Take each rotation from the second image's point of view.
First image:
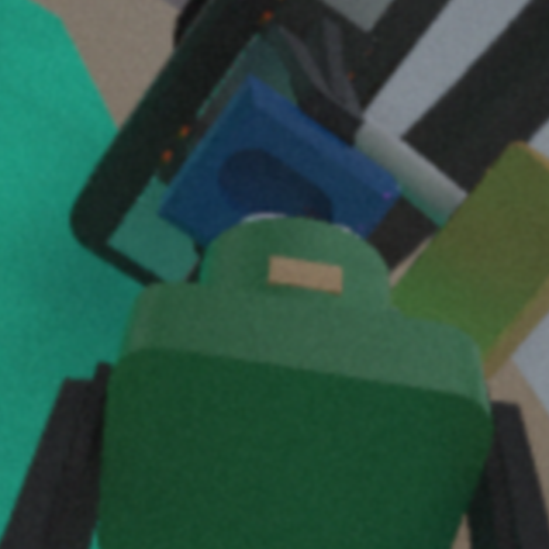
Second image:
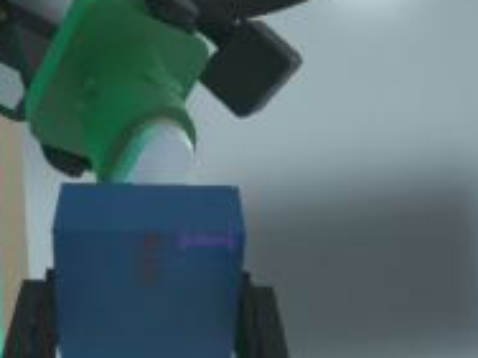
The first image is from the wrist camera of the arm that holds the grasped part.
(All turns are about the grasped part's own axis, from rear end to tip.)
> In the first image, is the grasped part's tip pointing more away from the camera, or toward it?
Away

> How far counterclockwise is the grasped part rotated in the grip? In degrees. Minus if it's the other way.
+7
